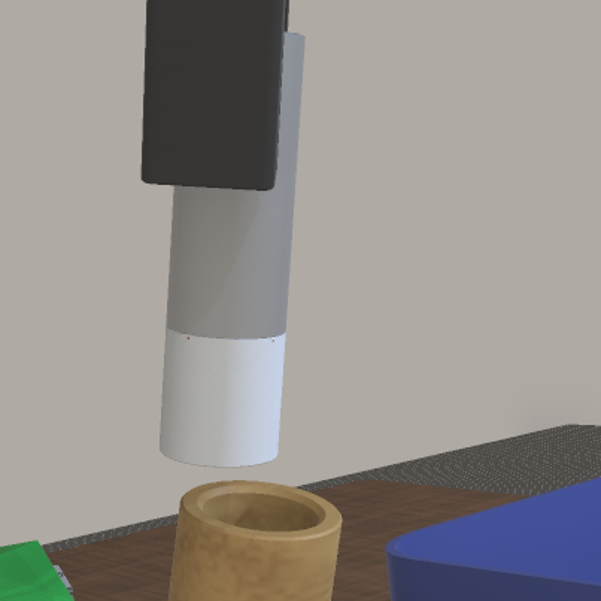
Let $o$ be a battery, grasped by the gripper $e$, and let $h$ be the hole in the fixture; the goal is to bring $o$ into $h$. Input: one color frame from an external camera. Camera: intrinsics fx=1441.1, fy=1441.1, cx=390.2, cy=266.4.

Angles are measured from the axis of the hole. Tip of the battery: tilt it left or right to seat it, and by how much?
Left by 3.6°
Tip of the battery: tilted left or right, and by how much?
Right by 3.6°
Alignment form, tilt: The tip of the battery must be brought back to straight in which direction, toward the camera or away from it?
The tip must be brought back 2.7° away from the camera.
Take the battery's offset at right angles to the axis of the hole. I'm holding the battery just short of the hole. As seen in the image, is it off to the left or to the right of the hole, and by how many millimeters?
To the left, 7.9 mm
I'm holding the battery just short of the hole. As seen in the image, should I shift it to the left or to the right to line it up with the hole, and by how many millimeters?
To the right, 7.9 mm
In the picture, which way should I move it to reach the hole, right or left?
right
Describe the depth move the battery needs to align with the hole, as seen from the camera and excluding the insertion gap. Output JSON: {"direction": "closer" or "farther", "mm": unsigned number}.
{"direction": "farther", "mm": 8.2}
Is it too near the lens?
Yes
